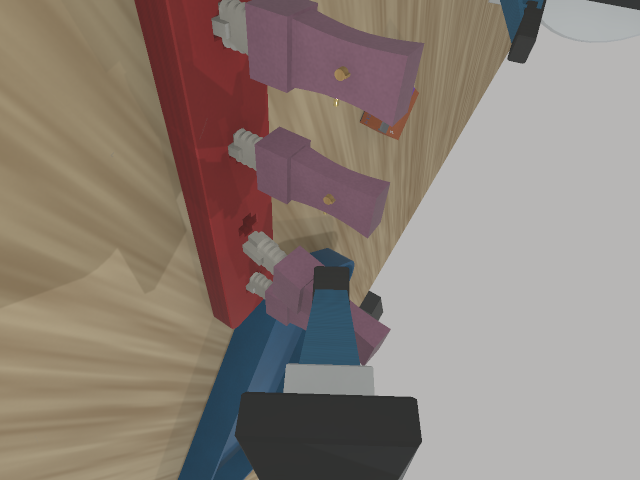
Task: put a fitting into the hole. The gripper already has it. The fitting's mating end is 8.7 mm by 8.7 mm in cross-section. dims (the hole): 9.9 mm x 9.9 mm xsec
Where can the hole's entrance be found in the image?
(248, 225)
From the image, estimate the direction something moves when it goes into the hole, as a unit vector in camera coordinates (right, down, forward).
[-0.84, -0.44, 0.33]
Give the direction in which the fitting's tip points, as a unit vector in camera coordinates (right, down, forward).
[-0.74, -0.59, 0.33]
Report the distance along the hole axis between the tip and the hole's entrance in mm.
11 mm
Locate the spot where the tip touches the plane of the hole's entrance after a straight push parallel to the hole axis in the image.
(228, 227)
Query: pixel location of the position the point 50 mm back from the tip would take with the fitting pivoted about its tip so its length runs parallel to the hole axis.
(382, 315)
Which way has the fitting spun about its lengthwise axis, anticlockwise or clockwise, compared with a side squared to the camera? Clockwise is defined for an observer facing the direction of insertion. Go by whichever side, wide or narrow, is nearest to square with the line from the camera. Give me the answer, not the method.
Clockwise
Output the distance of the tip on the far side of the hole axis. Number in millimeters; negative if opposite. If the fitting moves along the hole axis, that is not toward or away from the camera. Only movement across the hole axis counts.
-12
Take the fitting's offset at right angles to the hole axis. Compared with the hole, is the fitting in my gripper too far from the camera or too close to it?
It's too close to the camera.
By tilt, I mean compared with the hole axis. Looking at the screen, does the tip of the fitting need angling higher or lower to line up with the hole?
Lower
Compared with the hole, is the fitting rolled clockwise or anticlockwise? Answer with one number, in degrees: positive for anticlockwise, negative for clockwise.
3
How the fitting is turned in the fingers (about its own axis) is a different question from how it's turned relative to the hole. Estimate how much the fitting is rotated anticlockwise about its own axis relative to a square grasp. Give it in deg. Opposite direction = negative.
-1
